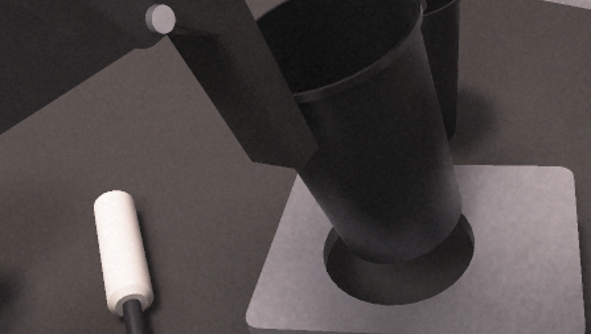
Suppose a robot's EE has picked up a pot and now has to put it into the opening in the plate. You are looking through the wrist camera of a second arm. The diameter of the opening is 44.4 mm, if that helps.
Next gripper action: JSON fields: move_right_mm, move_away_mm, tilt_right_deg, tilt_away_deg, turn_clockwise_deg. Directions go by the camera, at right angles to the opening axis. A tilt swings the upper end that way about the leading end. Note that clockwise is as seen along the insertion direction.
{"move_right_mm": -1.9, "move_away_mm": -2.0, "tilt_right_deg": 12, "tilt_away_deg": 0, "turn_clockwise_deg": 0}
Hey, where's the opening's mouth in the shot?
(398,244)
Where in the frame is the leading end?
(401,214)
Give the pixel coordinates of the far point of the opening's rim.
(392,193)
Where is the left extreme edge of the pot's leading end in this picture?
(342,231)
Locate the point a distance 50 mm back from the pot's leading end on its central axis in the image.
(341,76)
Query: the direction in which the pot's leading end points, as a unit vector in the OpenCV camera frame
[0.27, 0.74, 0.62]
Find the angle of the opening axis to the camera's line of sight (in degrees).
43.4°
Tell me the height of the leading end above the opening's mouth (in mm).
10.1 mm
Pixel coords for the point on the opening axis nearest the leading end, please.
(395,219)
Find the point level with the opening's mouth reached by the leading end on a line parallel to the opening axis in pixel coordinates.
(404,238)
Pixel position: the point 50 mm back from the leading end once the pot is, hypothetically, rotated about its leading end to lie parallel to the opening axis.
(381,67)
